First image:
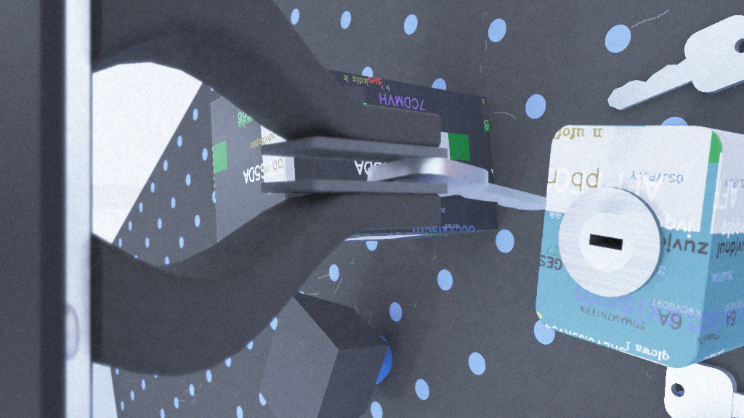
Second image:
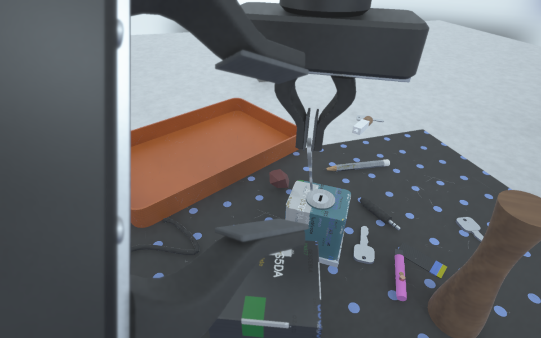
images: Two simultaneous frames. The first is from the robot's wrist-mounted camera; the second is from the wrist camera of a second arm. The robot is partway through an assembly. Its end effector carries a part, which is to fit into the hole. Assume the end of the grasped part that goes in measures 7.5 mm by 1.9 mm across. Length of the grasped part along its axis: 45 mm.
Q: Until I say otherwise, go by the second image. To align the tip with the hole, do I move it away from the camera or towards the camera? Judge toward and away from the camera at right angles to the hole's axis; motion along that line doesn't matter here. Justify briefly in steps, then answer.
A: The second image: tip at (311, 189), hole at (320, 198)
The first image: tip at (540, 205), hole at (605, 241)
Let g be the gap along the axis, d the offset away from the second image's camera, and s the offset to the right in the second image
s ≈ -8.3 mm
In the second image it looks 5.7 mm out along the axis: 0.76 g + 0.65 d + 0.01 s = 5.7
In the first image it looks 13.0 mm out along the axis: 0.5 g - 0.86 d + 0.09 s = 13.0
Solving: g = 14.2 mm, d = -7.7 mm
=> Away
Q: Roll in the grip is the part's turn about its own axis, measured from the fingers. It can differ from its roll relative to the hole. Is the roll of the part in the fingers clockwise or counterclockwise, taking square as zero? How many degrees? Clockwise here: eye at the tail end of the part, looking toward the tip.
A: 6 degrees counterclockwise
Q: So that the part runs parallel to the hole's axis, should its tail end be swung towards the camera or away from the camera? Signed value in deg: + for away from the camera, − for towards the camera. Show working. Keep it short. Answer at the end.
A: Tip at (311, 189)
30 mm back along its center line: (309, 158)
If it were straight, that would be at (315, 159)
The difference has a component of 0.4 px away from the camera
At about 0.73 px/mm, that's 0.4 / 0.73 = 0.5 mm
Its tail end leans asin(0.5 / 30) = 1° that way, so its tip points towards the camera
=> -1
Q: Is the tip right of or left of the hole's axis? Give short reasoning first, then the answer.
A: Tip at (311, 189), hole at (320, 198)
Gap along the axis ≈ 14.3 mm
Pushed straight in, it lands at (309, 202)
Its miss has a component of 9.9 px left
Scale that way ≈ 1.19 px/mm
Offset = 9.9 / 1.19 = 8.3 mm
=> Left
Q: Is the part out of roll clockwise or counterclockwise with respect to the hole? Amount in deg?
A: 12 degrees counterclockwise
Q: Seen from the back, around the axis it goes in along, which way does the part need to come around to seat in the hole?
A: Clockwise
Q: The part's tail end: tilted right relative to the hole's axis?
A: No
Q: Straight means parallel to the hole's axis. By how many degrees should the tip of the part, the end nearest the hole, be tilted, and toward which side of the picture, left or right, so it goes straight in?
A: 8° to the left
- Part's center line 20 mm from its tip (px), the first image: (482, 191)
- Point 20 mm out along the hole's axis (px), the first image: (554, 245)
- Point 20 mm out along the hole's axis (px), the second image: (323, 180)
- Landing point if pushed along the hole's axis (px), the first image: (576, 205)
